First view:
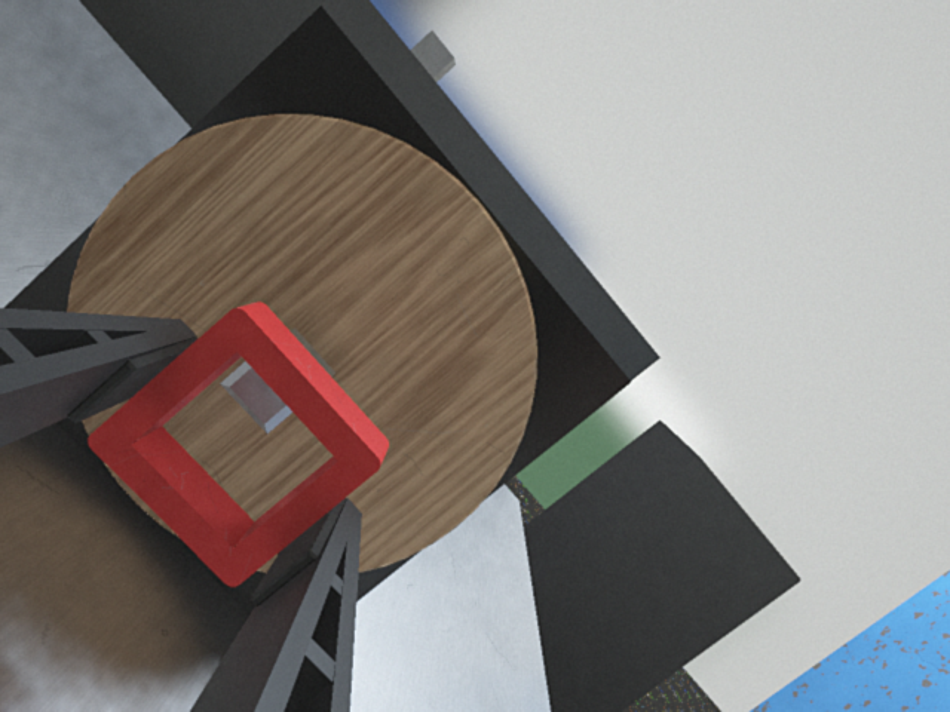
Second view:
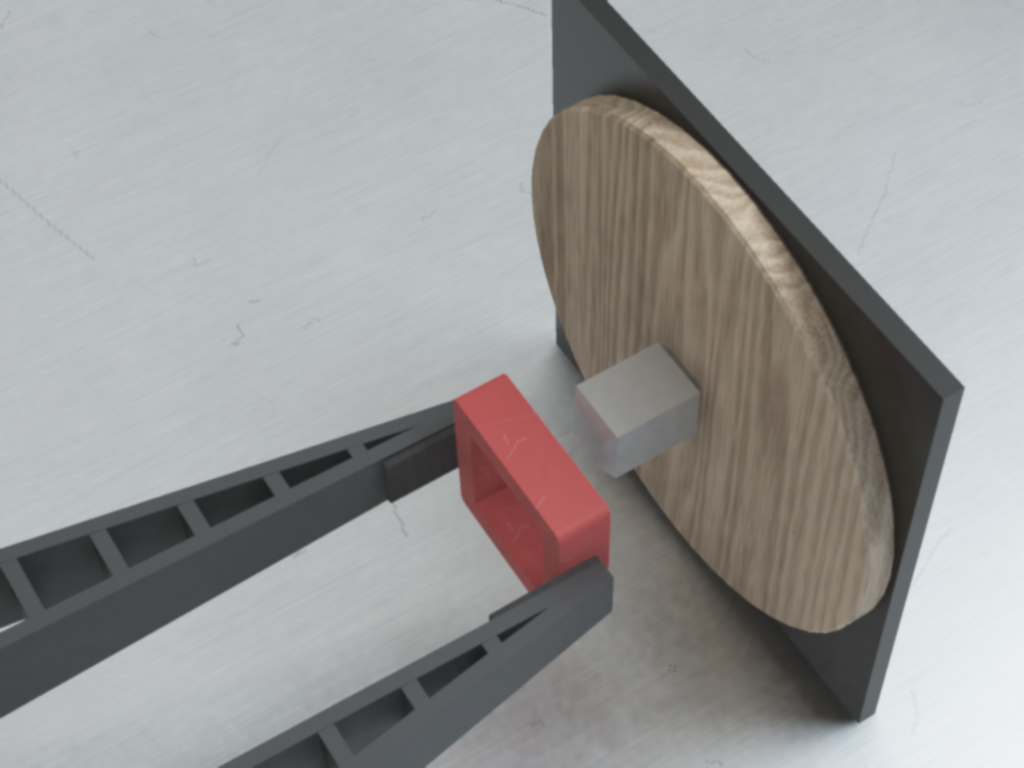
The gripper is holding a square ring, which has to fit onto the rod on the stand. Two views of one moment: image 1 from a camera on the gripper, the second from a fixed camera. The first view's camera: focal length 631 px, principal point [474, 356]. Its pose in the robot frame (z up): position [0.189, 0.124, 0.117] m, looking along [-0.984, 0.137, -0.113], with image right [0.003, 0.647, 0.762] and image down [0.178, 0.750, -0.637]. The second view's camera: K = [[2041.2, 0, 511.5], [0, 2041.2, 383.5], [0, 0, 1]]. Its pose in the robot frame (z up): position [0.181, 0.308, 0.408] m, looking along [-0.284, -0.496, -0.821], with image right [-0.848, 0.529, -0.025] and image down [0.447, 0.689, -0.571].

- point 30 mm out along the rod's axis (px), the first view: [208, 430]
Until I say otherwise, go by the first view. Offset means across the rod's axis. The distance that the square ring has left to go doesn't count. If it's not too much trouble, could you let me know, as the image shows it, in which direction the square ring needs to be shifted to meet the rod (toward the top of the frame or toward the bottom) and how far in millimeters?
Toward the top of the frame, 6 mm
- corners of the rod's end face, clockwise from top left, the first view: [229, 386], [266, 354], [301, 392], [264, 424]
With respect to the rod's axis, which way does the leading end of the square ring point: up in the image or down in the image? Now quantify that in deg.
0°
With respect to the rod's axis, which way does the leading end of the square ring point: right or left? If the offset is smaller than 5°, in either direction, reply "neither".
neither
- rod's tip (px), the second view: [588, 436]
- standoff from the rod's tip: 11 mm
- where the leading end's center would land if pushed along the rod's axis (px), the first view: [274, 418]
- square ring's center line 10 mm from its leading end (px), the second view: [514, 513]
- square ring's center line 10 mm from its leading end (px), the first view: [238, 449]
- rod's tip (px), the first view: [265, 389]
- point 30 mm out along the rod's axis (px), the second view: [461, 505]
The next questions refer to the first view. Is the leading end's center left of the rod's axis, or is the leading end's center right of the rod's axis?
right
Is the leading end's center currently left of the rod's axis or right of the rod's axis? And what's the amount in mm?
right, 2 mm
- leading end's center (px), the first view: [256, 433]
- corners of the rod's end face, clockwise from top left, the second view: [573, 402], [603, 440], [602, 470], [573, 432]
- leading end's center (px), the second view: [556, 490]
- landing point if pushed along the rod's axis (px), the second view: [603, 465]
